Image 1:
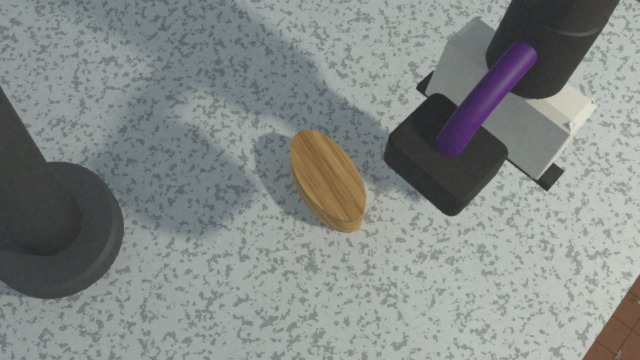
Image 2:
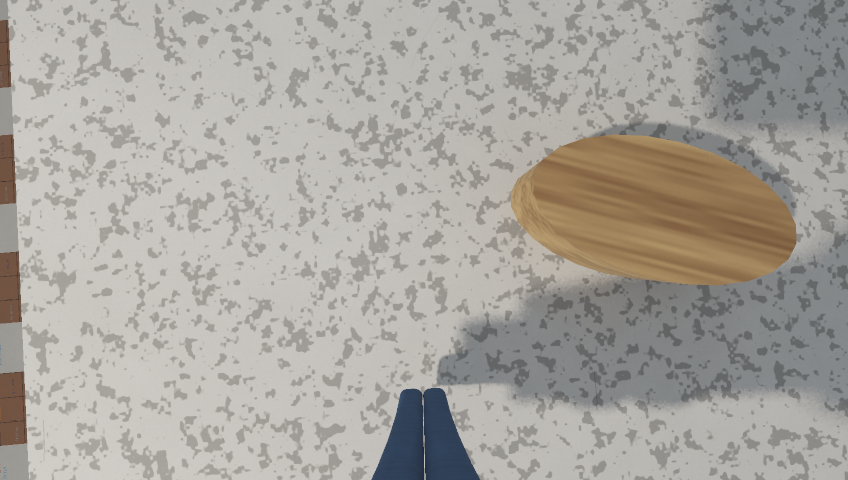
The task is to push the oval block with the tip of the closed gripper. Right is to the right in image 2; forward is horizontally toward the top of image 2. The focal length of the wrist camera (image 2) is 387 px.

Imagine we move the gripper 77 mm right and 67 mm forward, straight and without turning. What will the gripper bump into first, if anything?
The oval block
